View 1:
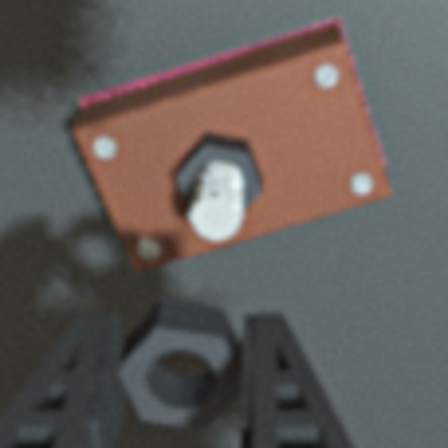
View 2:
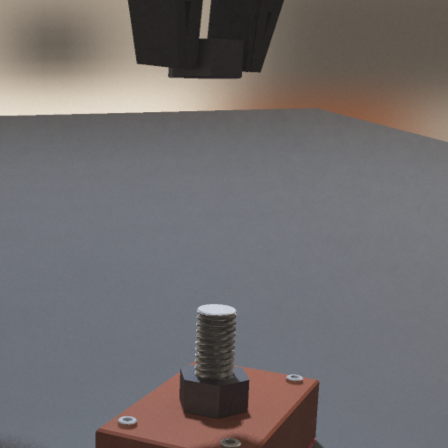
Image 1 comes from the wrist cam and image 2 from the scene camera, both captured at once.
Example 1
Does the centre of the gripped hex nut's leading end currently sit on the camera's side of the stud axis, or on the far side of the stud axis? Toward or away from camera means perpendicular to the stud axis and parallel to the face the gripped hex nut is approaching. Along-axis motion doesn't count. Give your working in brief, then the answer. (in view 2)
View 2: leading end at [204, 78], stud at [216, 308]
View 1: leading end at [185, 348], stud at [216, 218]
Let g be the gap along the axis, d the offset away from view 2's camera, and s the offset to the right in view 2
s ≈ -5.1 mm
In view 2 it looks 54.0 mm out along the axis: 0.97 g + 0.25 d = 54.0
In view 1 it looks 19.8 mm out along the axis: 0.43 g - 0.65 d + 0.62 s = 19.8
Solving: g = 55.3 mm, d = 1.3 mm
=> Far side
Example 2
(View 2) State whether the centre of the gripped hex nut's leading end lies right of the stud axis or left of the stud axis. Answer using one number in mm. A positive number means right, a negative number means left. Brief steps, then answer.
Leading end at [204, 78], stud at [216, 308]
Gap along the axis ≈ 55.4 mm
Pushed straight on, it lands at [196, 306]
Its miss has a component of 20.9 px left
Scale that way ≈ 4.07 px/mm
Offset = 20.9 / 4.07 = 5.1 mm
=> -5.1
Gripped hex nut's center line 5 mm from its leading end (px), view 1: [183, 366]
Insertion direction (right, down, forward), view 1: [0.00, -0.47, 0.88]
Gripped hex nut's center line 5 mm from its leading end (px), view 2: [204, 56]
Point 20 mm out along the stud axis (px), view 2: [220, 228]
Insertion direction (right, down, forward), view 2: [-0.02, 0.98, 0.20]
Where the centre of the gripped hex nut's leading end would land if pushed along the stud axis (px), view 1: [204, 196]
